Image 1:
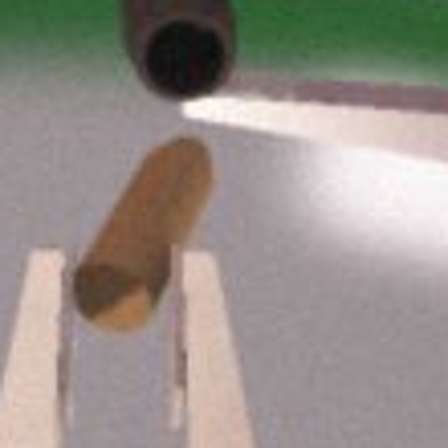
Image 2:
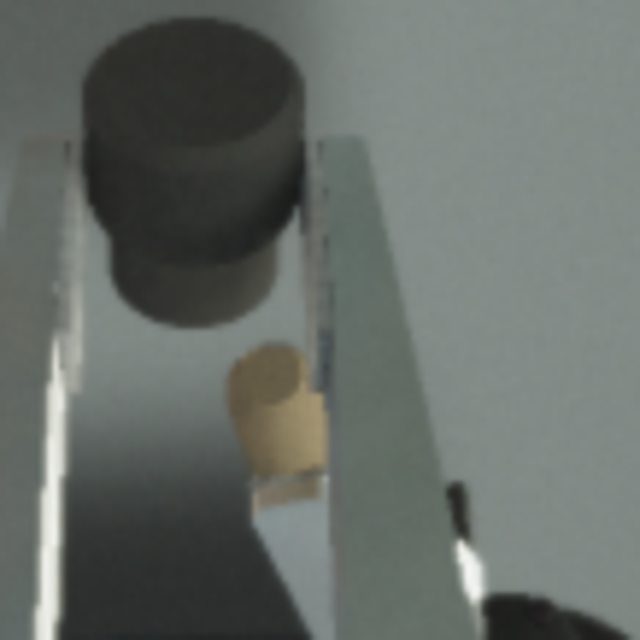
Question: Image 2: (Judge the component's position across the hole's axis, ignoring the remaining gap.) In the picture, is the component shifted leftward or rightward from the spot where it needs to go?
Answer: It's shifted rightward.
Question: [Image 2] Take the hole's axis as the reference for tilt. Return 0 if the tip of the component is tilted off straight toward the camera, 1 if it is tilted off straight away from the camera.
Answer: 0
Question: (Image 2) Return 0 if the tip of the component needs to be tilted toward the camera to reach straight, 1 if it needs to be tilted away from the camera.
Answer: 1
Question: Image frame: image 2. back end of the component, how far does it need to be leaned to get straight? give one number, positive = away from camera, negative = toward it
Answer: -21°
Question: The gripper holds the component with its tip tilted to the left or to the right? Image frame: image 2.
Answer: The tip is tilted to the left.
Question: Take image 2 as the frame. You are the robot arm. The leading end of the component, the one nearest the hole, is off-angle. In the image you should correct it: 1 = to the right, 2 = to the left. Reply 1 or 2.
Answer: 1
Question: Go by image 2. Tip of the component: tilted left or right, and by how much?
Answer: Left by 5°
